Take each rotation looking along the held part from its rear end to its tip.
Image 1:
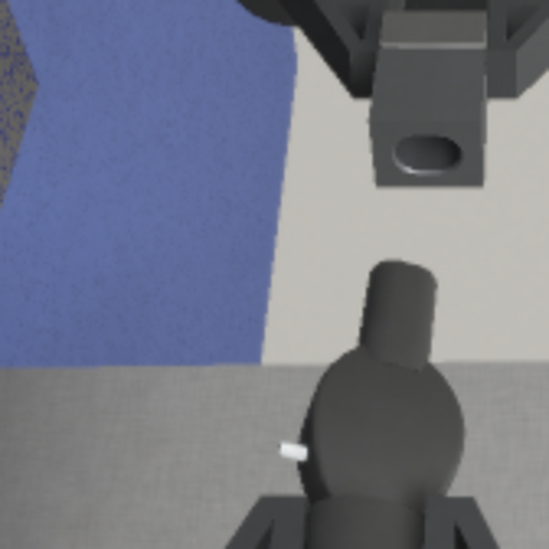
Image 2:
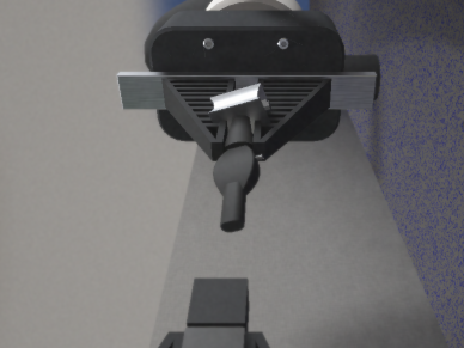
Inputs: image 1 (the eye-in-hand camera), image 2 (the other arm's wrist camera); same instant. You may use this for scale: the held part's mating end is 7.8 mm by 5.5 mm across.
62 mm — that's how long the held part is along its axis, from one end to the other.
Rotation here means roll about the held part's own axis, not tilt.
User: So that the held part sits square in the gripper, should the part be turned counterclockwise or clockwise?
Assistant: counterclockwise
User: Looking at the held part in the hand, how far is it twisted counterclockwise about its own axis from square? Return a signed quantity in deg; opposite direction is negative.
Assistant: -19
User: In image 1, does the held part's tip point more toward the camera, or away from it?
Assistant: away
